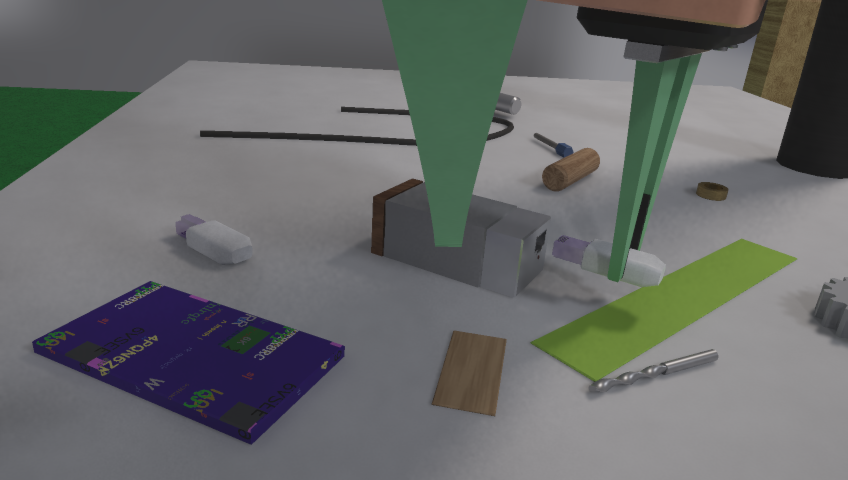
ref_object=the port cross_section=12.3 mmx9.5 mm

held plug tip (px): (557, 244)
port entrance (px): (540, 240)
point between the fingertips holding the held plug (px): (622, 269)
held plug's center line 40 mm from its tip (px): (642, 269)
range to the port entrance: 31.1 cm
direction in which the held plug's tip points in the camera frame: [-0.85, -0.27, 0.44]
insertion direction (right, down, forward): [-0.85, -0.26, 0.45]
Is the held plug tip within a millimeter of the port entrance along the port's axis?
no
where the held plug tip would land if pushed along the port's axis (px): (540, 239)
